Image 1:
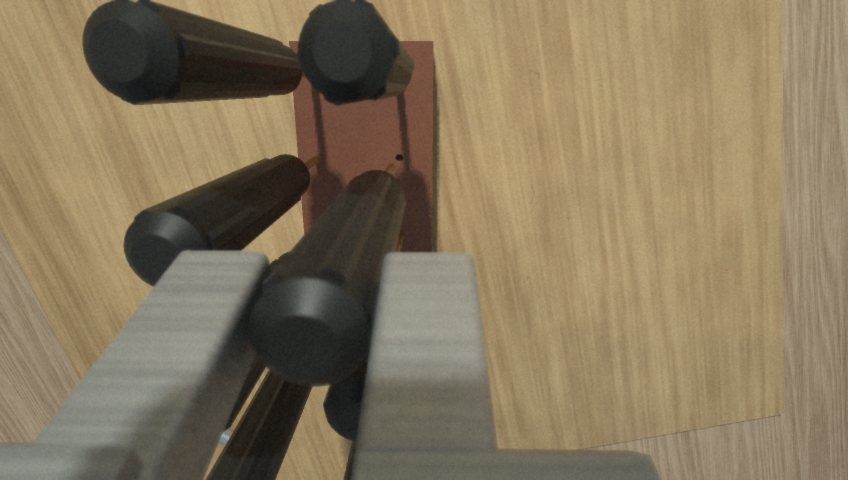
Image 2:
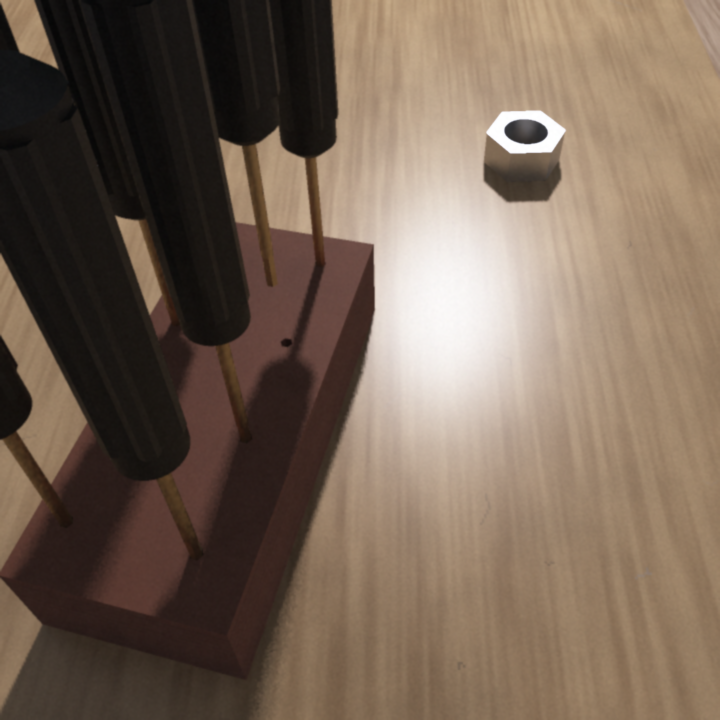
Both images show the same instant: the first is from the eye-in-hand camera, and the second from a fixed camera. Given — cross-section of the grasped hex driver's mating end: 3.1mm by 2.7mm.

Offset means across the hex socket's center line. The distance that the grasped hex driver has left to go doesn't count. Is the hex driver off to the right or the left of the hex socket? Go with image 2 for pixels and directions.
It's off to the left.

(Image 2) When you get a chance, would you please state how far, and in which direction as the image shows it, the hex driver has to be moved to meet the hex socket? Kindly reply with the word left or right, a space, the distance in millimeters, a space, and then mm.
right 1 mm
